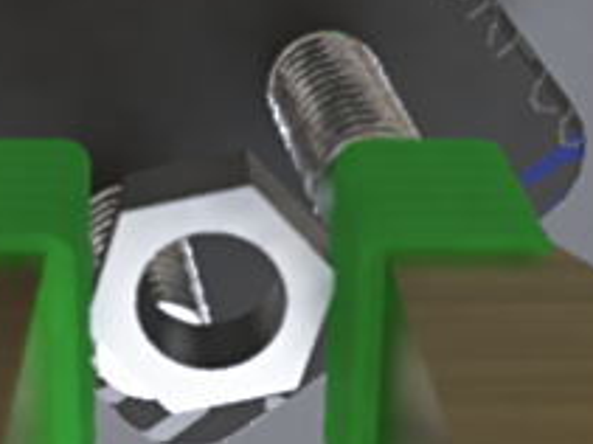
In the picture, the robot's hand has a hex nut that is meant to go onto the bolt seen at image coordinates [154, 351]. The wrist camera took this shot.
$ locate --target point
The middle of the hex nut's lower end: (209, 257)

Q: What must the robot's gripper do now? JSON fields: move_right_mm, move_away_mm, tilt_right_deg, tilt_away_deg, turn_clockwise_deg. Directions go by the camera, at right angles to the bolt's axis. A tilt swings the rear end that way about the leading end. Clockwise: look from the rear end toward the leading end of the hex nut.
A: {"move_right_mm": -4.8, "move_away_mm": 7.6, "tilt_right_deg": 6, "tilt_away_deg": 10, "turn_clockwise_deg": 0}

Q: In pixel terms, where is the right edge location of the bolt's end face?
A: (211, 337)

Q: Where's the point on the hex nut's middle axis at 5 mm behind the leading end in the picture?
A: (210, 290)

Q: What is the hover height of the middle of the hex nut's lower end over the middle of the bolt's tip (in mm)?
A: 3 mm

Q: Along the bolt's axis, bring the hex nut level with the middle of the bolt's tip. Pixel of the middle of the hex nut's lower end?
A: (202, 234)
